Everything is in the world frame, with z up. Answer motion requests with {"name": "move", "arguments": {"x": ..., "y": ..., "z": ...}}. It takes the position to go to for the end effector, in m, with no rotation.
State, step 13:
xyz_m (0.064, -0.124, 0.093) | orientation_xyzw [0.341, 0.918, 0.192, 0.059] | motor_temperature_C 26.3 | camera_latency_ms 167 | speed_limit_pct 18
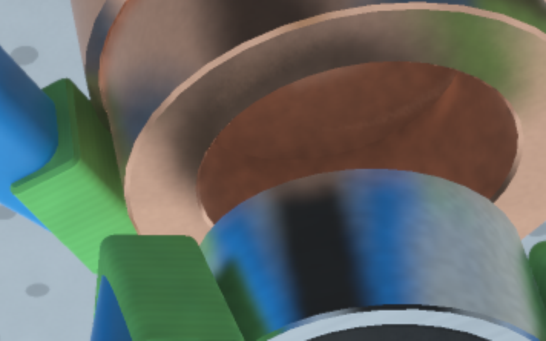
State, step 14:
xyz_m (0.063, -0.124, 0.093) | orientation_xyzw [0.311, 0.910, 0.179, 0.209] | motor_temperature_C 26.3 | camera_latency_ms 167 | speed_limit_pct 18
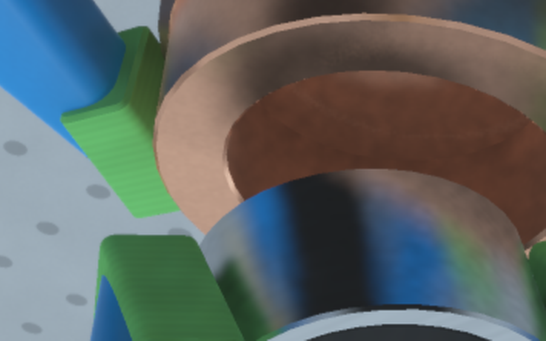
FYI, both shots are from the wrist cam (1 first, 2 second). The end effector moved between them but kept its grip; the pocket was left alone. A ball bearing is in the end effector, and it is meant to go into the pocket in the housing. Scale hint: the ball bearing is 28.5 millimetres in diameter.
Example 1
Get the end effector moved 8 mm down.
{"name": "move", "arguments": {"x": 0.063, "y": -0.124, "z": 0.085}}
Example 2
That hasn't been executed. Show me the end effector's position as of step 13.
(0.064, -0.124, 0.093)
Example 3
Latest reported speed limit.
18%
